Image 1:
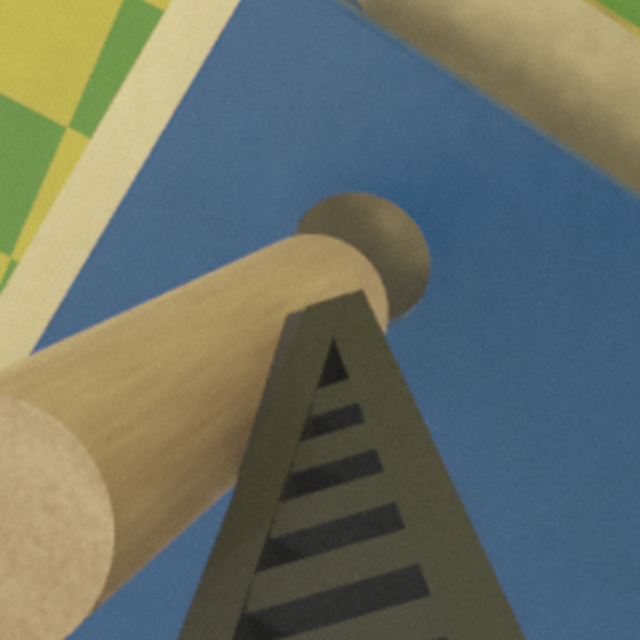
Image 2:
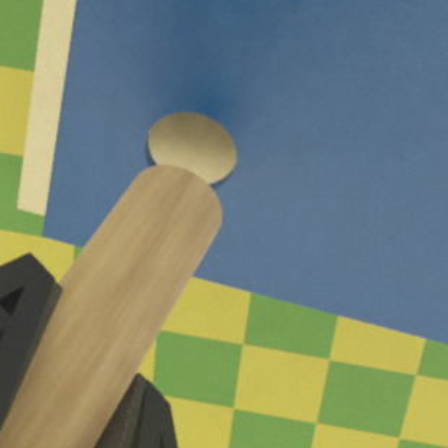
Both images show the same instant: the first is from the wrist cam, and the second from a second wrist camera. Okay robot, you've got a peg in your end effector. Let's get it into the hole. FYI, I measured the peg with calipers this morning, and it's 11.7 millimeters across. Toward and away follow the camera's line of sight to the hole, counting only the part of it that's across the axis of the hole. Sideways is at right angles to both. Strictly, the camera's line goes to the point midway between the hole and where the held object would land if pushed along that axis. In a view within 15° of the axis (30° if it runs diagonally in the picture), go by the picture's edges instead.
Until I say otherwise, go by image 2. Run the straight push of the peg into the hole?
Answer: No. Tilt the peg's back end 8 degrees right and 6 degrees closer to the camera, pivoting on its leading end. Move the peg 0.7 mm left and 0.5 mm closer to the camera. Then slide it straight in.
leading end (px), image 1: (312, 310)
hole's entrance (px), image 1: (358, 263)
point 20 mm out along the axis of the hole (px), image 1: (293, 347)
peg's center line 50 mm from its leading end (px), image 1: (48, 484)
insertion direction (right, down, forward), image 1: [0.12, -0.21, 0.97]
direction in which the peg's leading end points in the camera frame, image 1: [0.11, -0.04, 0.99]
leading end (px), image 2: (175, 206)
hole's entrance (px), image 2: (190, 153)
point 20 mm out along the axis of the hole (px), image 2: (156, 239)
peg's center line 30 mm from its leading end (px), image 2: (64, 376)
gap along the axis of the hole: 11.6 mm
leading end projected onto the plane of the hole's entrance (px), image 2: (193, 159)
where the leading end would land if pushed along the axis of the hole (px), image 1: (348, 264)
